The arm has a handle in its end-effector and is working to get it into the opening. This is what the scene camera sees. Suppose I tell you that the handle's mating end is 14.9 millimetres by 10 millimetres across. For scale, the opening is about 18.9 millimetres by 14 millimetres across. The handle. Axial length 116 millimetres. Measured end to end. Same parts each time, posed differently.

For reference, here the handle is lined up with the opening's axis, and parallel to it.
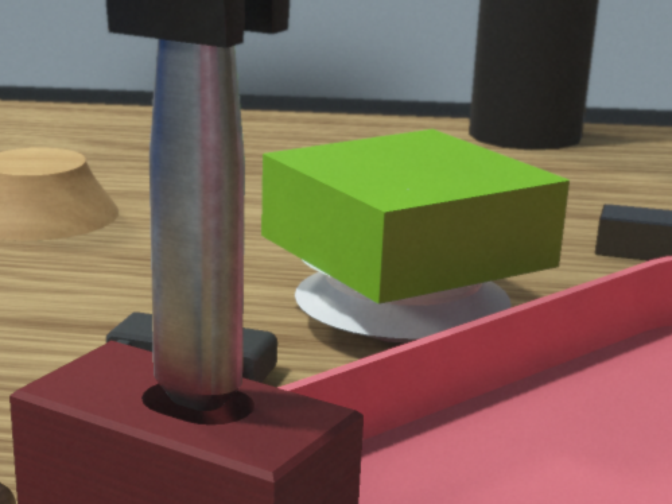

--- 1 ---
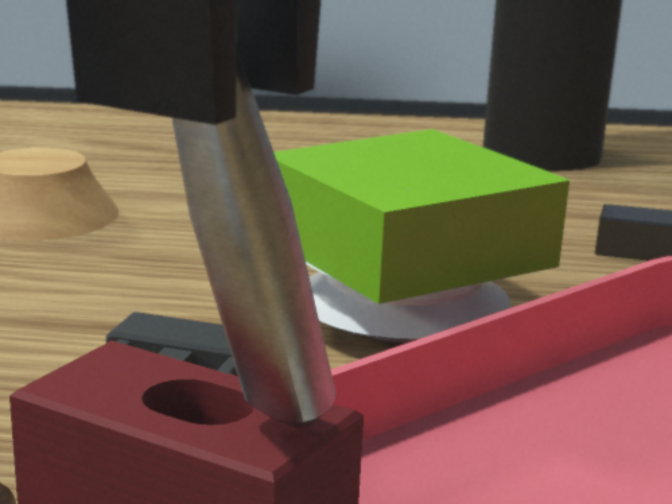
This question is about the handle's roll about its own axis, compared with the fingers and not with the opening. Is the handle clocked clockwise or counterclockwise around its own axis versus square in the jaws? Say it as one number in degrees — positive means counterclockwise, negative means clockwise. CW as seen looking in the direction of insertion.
-4.8

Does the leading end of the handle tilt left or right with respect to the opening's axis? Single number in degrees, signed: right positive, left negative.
12.5

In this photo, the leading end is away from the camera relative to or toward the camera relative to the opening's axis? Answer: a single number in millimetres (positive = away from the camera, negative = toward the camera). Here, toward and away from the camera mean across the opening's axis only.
-8.6

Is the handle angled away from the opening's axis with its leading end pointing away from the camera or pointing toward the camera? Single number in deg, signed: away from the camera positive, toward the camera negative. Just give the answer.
19.9
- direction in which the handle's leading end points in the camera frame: [0.24, 0.68, 0.70]

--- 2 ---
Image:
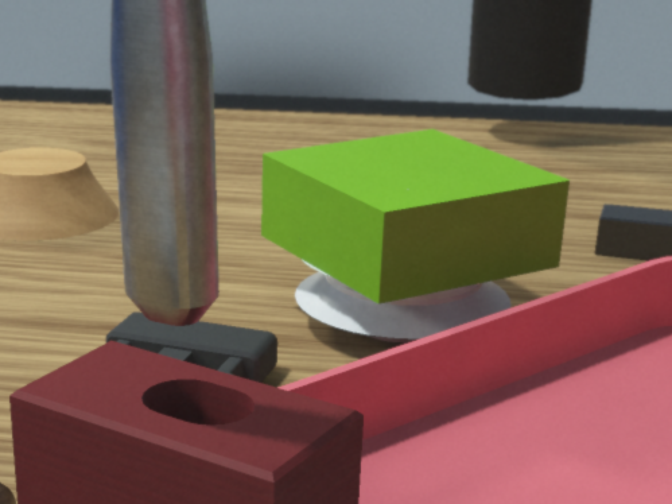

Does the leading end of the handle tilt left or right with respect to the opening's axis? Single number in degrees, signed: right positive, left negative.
1.6

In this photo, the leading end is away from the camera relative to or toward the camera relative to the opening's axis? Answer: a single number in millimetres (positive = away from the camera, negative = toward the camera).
-2.5

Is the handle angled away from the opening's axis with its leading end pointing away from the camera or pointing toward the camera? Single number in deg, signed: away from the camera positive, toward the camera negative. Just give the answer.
2.9
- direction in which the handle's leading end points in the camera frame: [0.03, 0.87, 0.49]

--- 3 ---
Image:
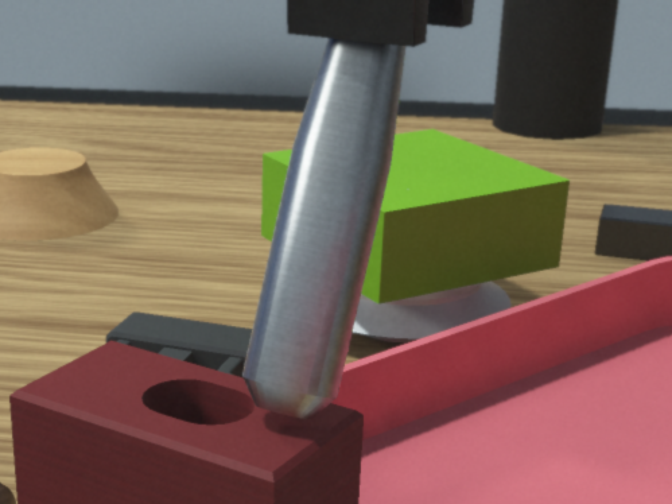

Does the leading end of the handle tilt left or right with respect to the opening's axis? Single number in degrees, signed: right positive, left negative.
-11.8

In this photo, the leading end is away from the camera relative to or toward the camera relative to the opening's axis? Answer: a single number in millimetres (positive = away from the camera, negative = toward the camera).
-8.7

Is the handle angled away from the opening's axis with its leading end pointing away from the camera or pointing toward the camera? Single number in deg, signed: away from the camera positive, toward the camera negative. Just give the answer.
-18.6
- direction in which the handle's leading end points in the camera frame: [-0.21, 0.97, 0.14]

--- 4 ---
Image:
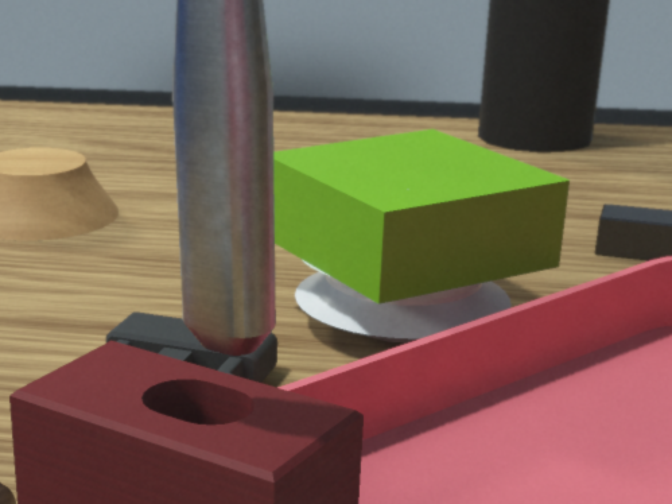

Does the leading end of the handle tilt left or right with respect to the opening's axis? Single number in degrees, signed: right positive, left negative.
1.9

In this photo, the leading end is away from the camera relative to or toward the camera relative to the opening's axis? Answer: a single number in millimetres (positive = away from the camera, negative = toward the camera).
-3.3

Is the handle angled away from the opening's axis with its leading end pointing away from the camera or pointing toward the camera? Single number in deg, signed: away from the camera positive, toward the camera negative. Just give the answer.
0.6
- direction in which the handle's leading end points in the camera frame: [0.04, 0.89, 0.45]
